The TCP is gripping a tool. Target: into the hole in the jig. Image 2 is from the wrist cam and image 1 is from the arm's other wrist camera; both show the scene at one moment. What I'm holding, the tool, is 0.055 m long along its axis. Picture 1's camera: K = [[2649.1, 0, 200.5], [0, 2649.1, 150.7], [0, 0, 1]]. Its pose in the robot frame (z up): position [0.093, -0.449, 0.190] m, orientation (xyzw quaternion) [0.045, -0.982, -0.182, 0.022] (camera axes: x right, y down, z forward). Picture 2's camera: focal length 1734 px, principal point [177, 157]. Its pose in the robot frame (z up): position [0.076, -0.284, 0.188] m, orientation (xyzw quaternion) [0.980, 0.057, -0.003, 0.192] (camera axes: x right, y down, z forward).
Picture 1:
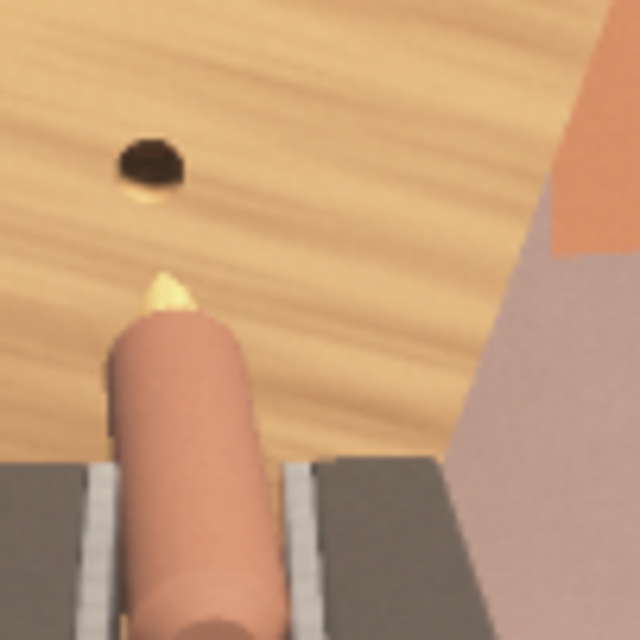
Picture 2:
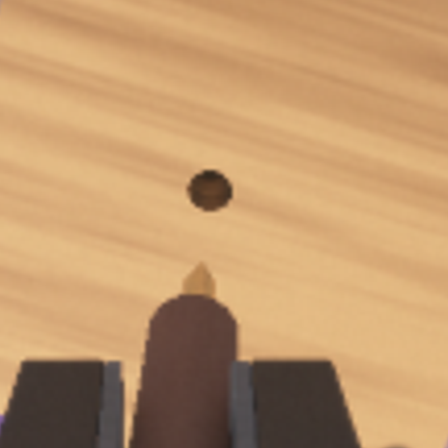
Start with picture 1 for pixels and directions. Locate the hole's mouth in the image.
[150, 170]
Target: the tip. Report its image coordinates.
[162, 276]
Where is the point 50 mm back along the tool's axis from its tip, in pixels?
[207, 619]
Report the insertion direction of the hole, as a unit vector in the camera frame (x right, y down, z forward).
[-0.03, -0.36, 0.93]
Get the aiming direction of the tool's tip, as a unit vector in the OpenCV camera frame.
[-0.06, -0.35, 0.94]
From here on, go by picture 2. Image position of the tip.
[201, 264]
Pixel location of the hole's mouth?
[210, 191]
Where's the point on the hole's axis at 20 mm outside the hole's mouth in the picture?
[208, 259]
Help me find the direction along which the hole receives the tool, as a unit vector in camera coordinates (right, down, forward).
[0.03, -0.38, 0.93]
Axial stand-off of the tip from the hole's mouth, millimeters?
21.5 mm
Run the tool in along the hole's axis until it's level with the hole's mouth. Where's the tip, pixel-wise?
[204, 190]
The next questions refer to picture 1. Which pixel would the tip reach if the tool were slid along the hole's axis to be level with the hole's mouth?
[159, 171]
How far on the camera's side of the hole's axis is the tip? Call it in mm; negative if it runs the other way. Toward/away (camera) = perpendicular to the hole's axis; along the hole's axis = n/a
0.0
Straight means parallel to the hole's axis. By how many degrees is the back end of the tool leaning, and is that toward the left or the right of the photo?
2°, toward the right.
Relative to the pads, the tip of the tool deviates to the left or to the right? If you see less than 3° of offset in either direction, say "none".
Left
